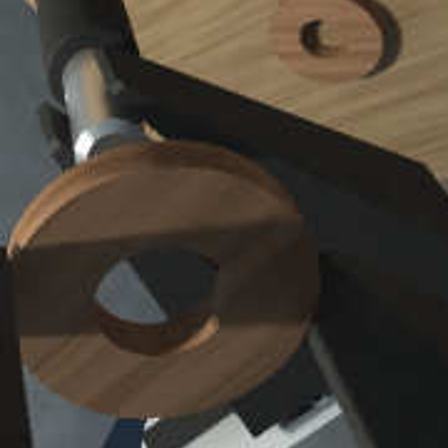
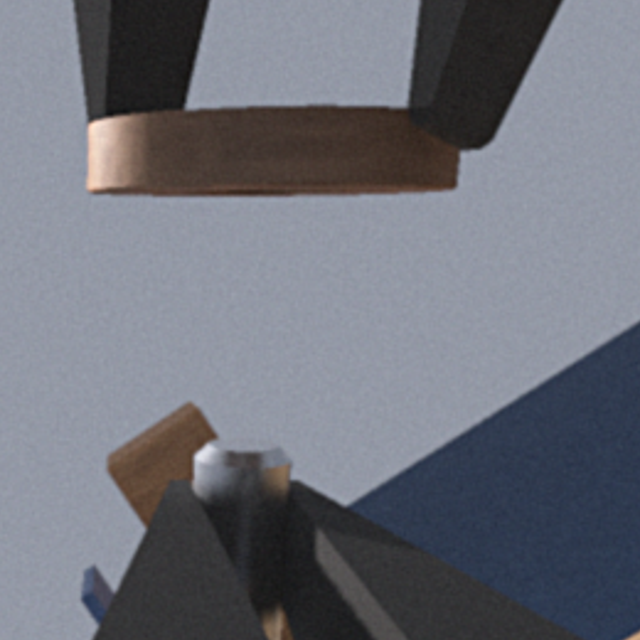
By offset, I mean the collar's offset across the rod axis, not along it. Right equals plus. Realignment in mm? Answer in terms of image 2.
-1.4 mm
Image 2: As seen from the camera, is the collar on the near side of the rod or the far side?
near
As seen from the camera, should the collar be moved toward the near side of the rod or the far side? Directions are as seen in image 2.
far
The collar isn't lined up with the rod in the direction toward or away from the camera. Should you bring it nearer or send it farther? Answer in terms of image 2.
Farther
